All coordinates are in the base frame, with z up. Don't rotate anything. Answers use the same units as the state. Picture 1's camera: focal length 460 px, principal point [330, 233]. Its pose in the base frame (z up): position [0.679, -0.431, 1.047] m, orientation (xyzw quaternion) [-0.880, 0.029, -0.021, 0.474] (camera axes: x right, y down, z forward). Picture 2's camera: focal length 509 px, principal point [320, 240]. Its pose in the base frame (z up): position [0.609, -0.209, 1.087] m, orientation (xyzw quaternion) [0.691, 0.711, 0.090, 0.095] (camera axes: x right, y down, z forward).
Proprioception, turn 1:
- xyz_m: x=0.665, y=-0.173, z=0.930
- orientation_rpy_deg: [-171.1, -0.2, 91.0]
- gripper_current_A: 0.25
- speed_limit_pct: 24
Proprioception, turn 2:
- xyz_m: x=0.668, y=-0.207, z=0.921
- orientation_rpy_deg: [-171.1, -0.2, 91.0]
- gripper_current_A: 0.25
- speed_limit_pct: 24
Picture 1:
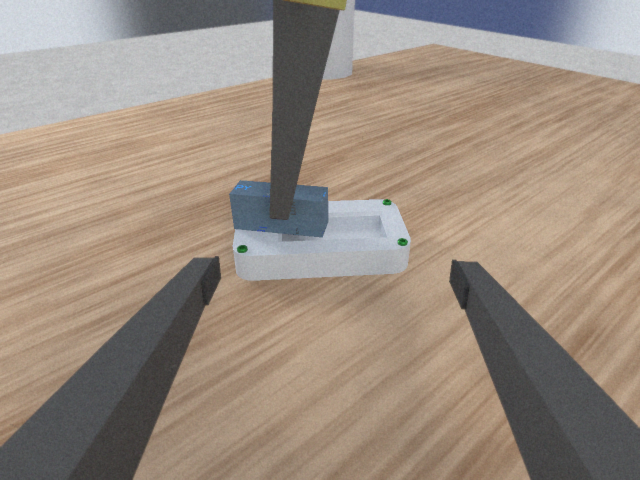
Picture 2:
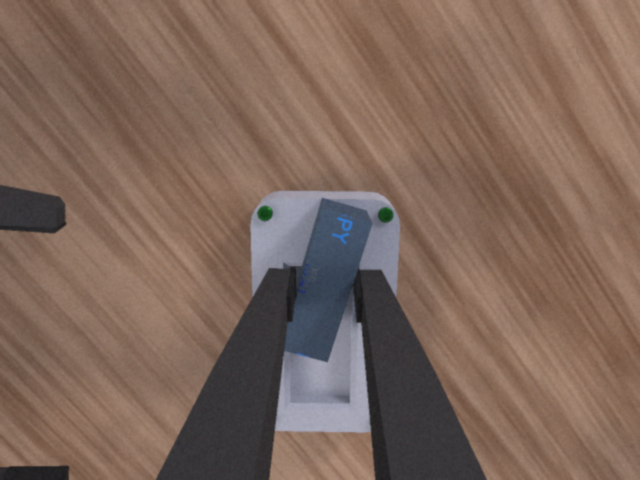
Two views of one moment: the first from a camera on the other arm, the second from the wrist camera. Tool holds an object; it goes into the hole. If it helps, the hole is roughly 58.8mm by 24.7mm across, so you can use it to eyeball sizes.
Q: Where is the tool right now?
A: x=0.668, y=-0.207, z=0.921

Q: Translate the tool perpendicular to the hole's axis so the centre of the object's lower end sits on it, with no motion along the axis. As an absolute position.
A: x=0.697, y=-0.208, z=0.921
